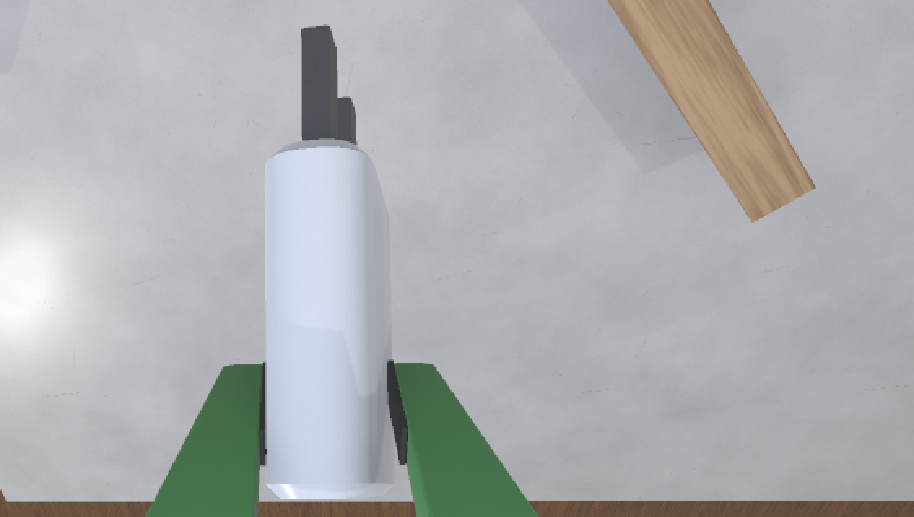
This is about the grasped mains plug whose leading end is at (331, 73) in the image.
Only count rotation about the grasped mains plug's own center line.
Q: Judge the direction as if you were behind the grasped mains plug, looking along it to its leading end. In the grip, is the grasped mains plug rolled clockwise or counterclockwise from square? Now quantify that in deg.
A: Counterclockwise, 11°
